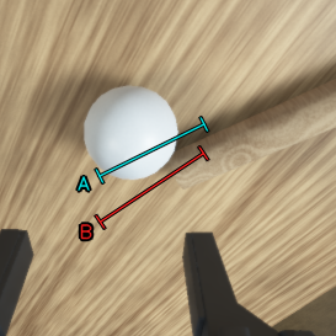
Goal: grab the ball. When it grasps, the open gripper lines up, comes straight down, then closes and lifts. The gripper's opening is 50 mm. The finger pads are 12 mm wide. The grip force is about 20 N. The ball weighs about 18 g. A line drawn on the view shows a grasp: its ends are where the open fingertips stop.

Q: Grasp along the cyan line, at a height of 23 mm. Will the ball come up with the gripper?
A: Yes
